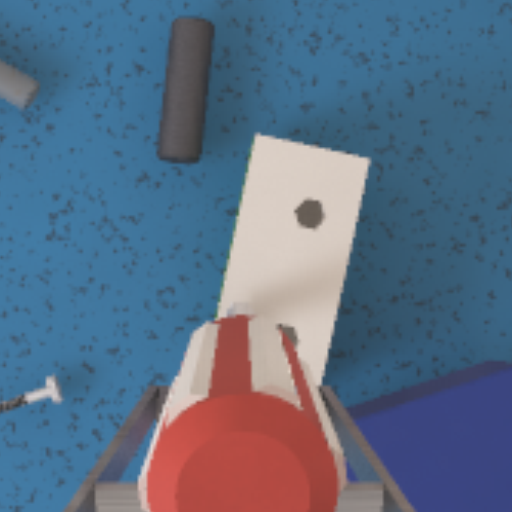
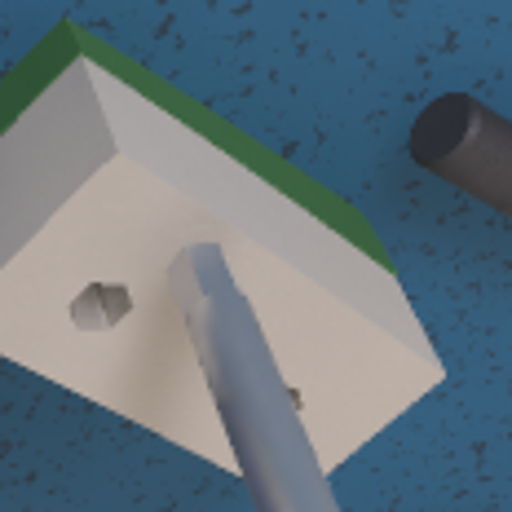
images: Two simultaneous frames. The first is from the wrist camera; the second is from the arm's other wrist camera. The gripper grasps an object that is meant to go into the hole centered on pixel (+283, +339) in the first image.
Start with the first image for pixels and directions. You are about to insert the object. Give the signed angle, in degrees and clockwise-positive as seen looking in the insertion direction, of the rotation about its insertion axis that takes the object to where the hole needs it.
+12°
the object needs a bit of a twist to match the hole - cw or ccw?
cw
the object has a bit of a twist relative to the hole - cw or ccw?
ccw
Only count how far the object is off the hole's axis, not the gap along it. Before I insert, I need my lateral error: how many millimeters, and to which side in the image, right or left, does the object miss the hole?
10.1 mm, left
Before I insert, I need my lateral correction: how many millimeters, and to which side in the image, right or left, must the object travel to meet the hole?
10.1 mm, right
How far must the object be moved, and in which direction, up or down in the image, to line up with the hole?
6.0 mm down
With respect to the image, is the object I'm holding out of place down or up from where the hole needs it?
up
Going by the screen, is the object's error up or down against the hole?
The error is up on the screen.
